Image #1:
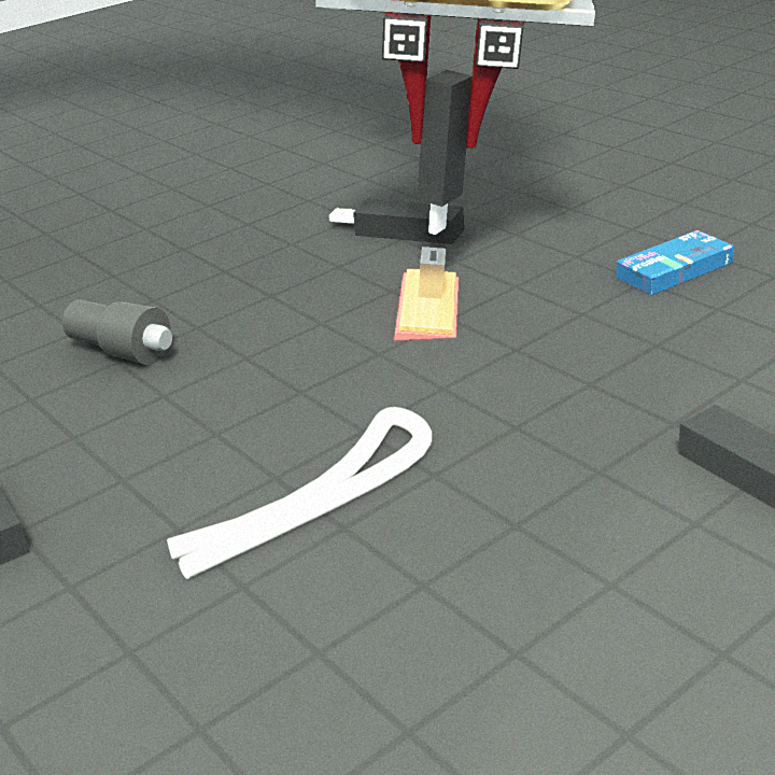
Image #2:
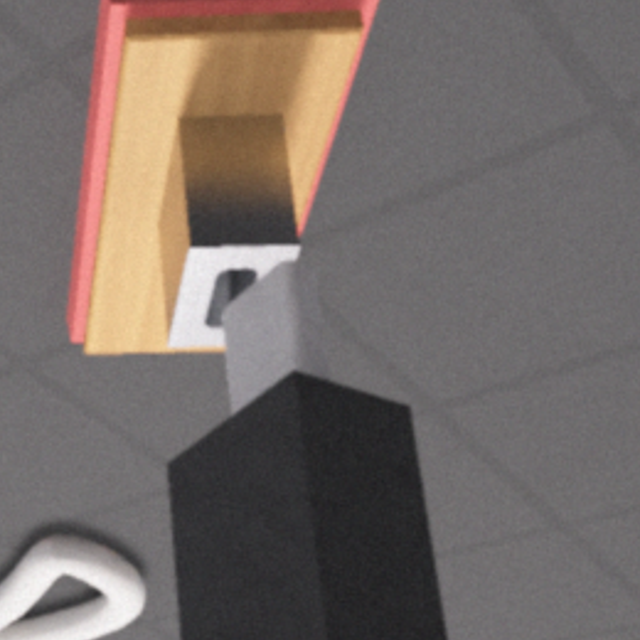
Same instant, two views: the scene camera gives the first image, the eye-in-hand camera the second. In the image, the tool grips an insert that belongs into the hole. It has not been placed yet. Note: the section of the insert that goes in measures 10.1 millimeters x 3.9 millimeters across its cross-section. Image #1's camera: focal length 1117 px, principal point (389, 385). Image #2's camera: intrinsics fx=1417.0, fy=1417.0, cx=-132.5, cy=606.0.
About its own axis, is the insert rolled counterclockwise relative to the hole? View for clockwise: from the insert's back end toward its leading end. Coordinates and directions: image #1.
no

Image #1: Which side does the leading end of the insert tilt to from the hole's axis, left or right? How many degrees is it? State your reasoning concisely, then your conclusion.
Leading end at (437, 229)
50 mm back along its center line: (445, 120)
If it were straight, that would be at (445, 120)
The difference has a component of 0.0 px left
At about 2.38 px/mm, that's 0.0 / 2.38 = 0.0 mm
Its back end leans asin(0.0 / 50) = 0° that way
So: 0°

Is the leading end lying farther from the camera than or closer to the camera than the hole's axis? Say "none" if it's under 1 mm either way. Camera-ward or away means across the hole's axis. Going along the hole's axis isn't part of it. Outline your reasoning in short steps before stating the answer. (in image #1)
Image #1: leading end at (437, 229), hole at (433, 255)
Image #2: leading end at (266, 291), hole at (230, 299)
Let g be the gap along the axis, d the offset away from image #1's camera, and s the offset to the right in image #1
s ≈ 0.9 mm
In image #1 it looks 11.5 mm out along the axis: 0.9 g + 0.43 d = 11.5
In image #2 it looks -0.2 mm out along the axis: 0.82 g - 0.56 d + 0.12 s = -0.2
Solving: g = 7.4 mm, d = 11.3 mm
So: farther

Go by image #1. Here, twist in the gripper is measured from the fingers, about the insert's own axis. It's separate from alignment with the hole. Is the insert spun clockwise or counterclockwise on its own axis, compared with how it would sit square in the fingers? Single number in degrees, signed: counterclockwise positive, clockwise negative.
-29
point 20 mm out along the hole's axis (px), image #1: (436, 213)
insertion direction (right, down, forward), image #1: [-0.05, 0.84, 0.53]
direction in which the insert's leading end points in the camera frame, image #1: [-0.05, 0.84, 0.53]
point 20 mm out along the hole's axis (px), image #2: (248, 468)
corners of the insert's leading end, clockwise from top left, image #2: (218, 313), (285, 256), (317, 268), (249, 323)
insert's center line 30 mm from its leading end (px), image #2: (300, 581)
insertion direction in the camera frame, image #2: [0.02, -0.92, 0.40]
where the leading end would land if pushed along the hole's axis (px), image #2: (259, 227)
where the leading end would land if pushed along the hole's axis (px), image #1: (436, 245)
